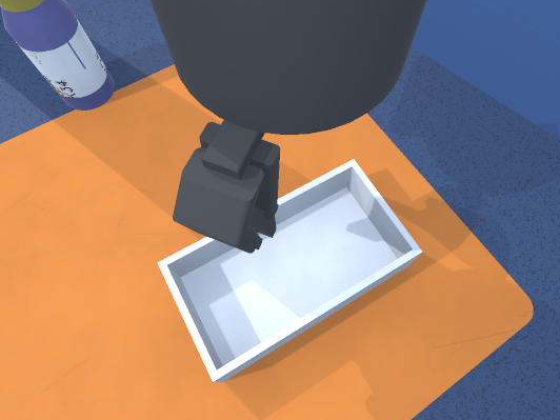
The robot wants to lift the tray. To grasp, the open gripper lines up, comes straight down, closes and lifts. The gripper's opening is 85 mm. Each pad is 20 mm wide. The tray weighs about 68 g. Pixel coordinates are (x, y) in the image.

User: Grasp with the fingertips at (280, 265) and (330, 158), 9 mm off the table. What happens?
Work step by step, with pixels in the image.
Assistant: Way in: clear.
The fingers overlap it by 24 mm from their tips.
Width at the pads: 31 mm
Once gripped, the pads press on it head-on.
Weight: about 68 g
Center of mass: (291, 266), 49 mm horizontally from the middle of where it's gripped
The pads can hold that.
Answer: It's held firmly, and lifts cleanly.
